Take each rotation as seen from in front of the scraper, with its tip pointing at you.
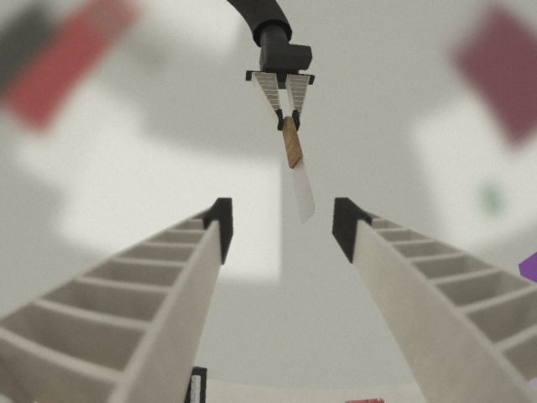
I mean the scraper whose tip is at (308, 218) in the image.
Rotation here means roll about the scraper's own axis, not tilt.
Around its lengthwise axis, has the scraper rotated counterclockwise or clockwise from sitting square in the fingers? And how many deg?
Clockwise, 17°
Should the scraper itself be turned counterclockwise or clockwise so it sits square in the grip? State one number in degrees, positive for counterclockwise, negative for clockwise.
17
